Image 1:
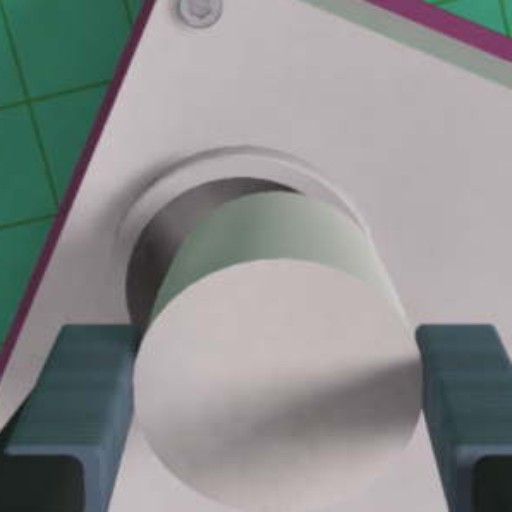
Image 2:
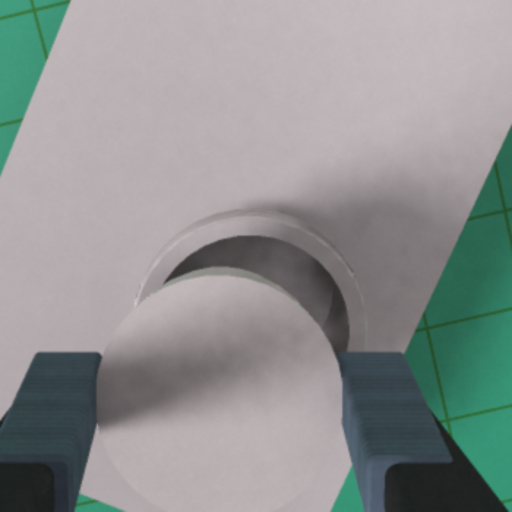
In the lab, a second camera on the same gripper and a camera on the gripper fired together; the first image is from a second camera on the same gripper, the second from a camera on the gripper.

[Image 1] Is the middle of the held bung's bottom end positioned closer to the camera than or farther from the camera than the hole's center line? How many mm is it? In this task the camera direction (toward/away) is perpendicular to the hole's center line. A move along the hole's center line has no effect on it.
2.2 mm closer
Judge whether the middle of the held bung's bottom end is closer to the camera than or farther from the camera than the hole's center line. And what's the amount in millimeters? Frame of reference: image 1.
2.2 mm closer
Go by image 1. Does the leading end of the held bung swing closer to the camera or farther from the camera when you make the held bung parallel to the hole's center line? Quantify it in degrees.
8 degrees farther
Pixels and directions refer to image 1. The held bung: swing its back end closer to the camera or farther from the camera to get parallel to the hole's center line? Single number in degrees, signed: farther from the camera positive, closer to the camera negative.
-8
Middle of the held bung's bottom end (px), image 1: (276, 289)
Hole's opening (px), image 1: (242, 290)
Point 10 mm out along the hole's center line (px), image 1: (240, 319)
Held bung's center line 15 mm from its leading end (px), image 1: (277, 351)
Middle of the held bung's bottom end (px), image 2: (221, 356)
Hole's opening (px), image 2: (249, 332)
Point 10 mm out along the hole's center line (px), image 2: (251, 356)
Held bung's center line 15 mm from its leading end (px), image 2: (219, 383)
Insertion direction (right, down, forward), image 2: [0.00, -0.14, 0.99]
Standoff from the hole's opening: 4.9 mm
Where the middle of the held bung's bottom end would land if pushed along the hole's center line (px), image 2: (221, 344)
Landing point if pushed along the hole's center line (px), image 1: (276, 275)
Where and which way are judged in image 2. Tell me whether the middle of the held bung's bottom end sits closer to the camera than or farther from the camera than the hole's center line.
Farther
